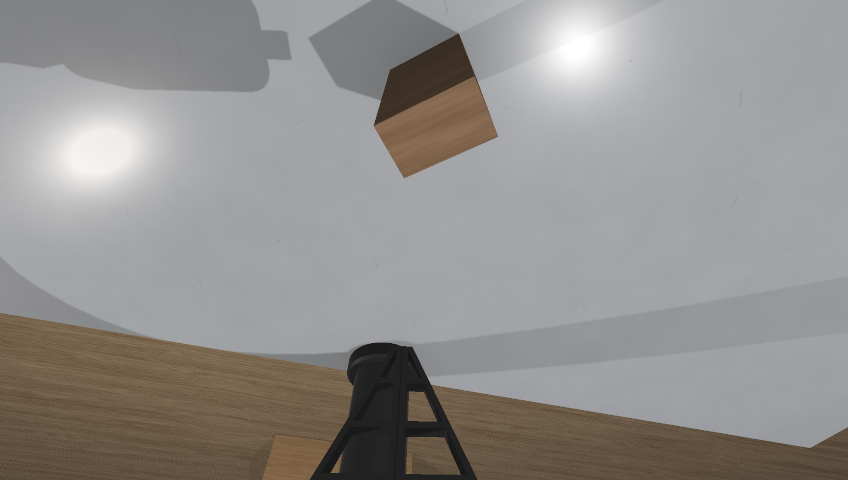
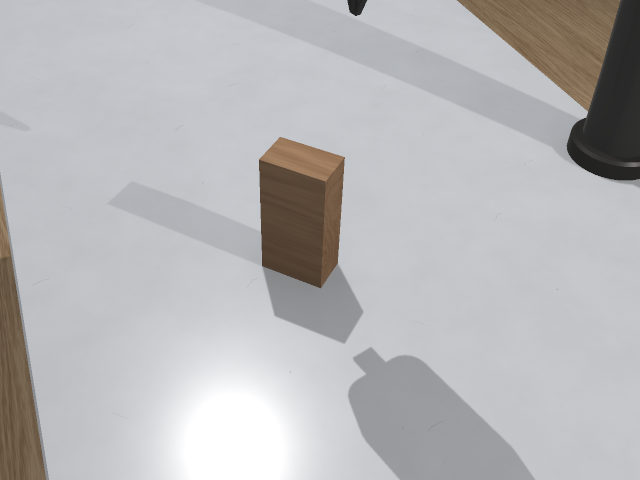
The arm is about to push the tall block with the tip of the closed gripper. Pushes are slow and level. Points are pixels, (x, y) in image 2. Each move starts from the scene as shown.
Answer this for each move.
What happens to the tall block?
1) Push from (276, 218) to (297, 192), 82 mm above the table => It starts to tip over.
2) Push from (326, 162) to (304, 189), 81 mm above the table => It starts to tip over.
